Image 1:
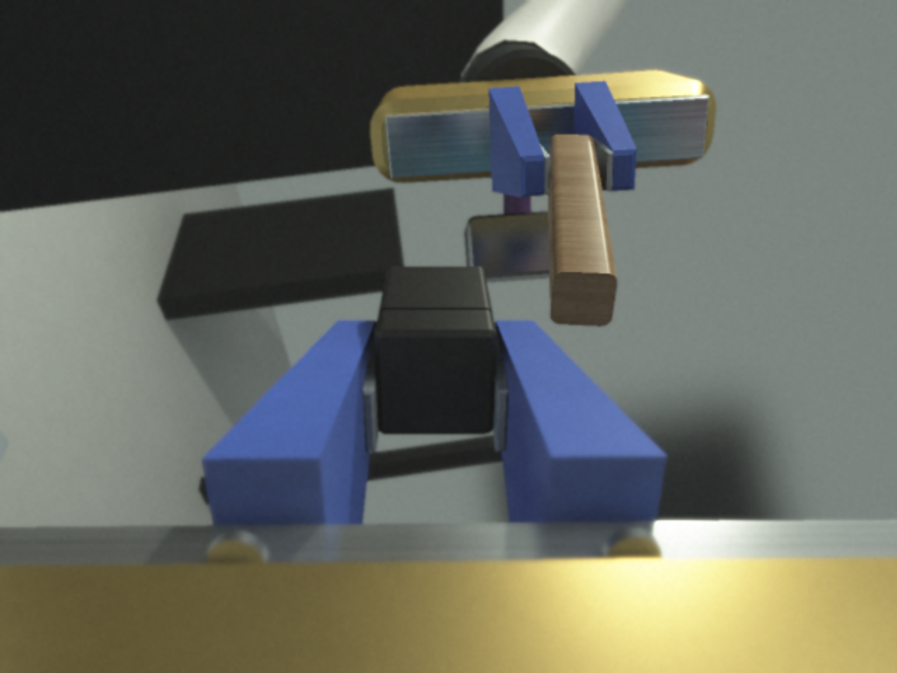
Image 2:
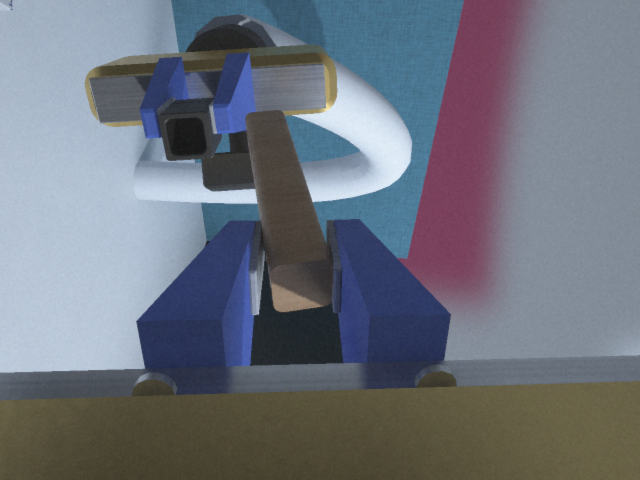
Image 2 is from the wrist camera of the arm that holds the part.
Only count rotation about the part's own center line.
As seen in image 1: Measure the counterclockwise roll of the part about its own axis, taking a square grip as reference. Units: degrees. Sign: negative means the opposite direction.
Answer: -2
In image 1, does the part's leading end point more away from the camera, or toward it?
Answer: toward
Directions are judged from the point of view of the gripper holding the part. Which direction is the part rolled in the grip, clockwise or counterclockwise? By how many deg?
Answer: counterclockwise, 2°
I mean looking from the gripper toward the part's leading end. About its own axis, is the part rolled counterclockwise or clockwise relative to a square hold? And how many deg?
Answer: counterclockwise, 2°
